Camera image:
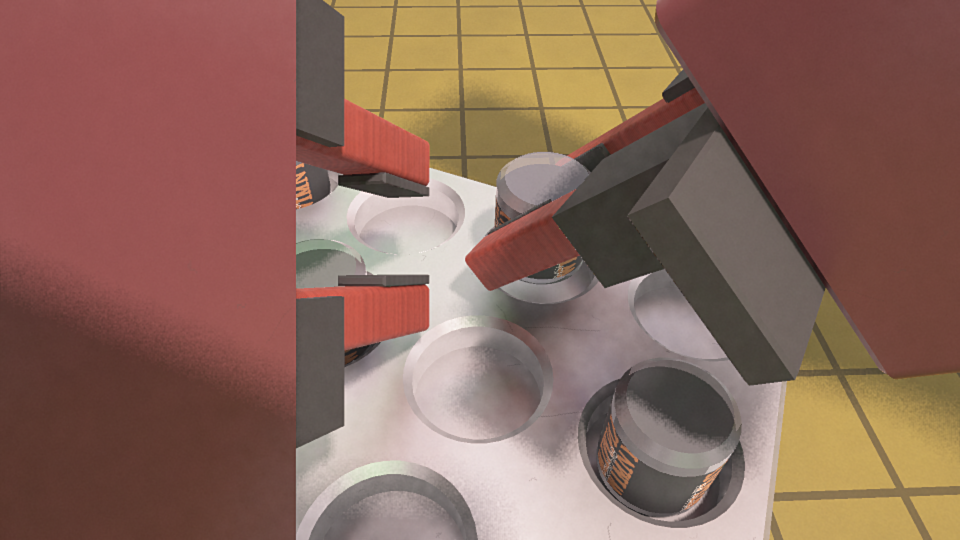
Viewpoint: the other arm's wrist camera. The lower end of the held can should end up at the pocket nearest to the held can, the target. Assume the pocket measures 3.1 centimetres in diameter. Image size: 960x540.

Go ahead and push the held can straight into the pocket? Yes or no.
Yes. It's lined up and straight, so guide it straight in.
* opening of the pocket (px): (541, 255)
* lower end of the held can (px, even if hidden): (538, 255)
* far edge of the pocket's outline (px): (545, 218)
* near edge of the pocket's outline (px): (536, 297)
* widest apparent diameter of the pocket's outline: 112 px
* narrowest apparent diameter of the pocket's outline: 79 px
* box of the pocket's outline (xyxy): [485, 218, 596, 298]
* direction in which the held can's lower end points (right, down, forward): [-0.01, 0.66, 0.75]
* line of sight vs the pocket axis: 44.9°
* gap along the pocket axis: 0.19 cm
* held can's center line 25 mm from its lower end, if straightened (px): (546, 182)
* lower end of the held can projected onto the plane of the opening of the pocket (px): (537, 259)
